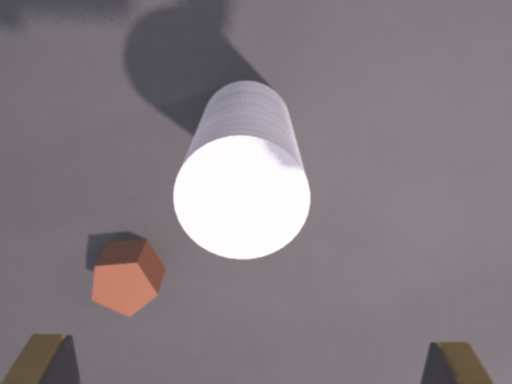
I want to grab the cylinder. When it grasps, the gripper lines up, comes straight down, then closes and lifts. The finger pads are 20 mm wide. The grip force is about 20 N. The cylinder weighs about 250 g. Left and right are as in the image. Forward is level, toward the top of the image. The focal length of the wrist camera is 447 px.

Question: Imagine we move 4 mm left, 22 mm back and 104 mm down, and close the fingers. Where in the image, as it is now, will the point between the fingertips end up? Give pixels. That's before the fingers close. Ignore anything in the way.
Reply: (245, 234)

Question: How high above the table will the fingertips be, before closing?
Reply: 93 mm

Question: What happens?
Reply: It slips out as the fingers close.

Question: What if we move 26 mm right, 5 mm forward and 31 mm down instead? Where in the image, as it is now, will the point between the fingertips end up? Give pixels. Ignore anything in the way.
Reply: (336, 278)

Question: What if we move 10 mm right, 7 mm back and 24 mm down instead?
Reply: (286, 325)

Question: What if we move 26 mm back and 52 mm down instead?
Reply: (252, 314)
